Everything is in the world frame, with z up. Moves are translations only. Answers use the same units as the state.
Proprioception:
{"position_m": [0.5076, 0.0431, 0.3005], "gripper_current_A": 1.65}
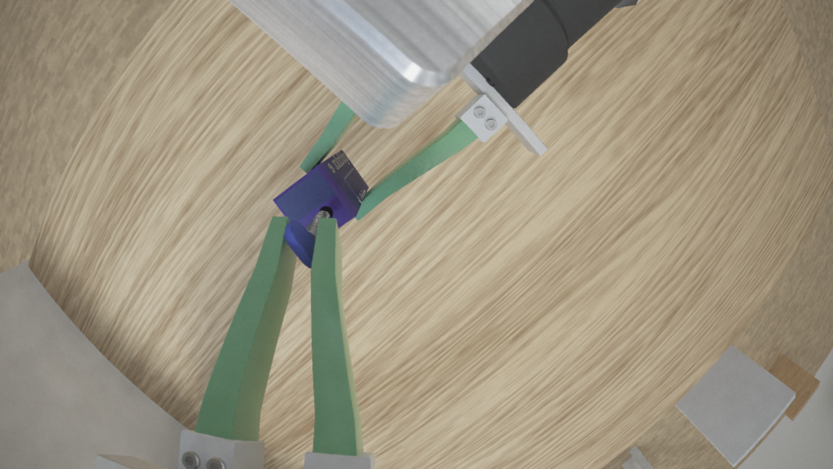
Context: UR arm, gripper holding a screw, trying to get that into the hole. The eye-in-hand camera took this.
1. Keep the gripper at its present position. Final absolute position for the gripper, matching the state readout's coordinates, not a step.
[0.5076, 0.0431, 0.3005]
